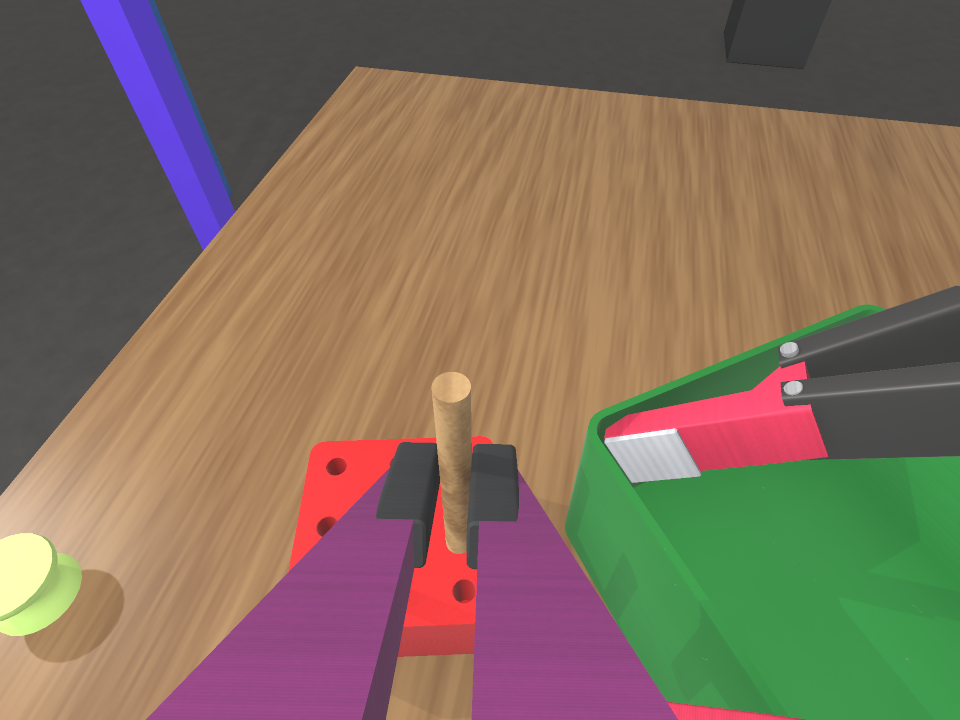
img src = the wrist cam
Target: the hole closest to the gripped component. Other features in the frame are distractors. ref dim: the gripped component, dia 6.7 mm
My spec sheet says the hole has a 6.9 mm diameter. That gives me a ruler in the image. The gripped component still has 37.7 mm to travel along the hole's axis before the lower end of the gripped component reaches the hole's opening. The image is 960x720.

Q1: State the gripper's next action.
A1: It's lined up and straight, so guide it straight in.

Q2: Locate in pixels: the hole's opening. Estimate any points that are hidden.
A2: (464, 590)

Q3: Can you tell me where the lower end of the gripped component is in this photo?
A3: (459, 540)

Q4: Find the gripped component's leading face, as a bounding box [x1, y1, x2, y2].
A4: [446, 528, 472, 553]

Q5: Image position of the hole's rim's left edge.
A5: (453, 592)

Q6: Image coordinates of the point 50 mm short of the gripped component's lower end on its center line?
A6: (453, 427)

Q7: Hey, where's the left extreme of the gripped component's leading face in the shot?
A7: (446, 542)

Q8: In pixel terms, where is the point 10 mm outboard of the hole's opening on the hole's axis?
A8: (463, 579)

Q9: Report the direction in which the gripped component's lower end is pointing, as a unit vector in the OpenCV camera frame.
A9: [-0.02, 0.66, 0.75]

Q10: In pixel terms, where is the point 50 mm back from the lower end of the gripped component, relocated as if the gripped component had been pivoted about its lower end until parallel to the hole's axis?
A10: (447, 433)

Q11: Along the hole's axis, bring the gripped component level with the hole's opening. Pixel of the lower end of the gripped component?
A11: (464, 590)
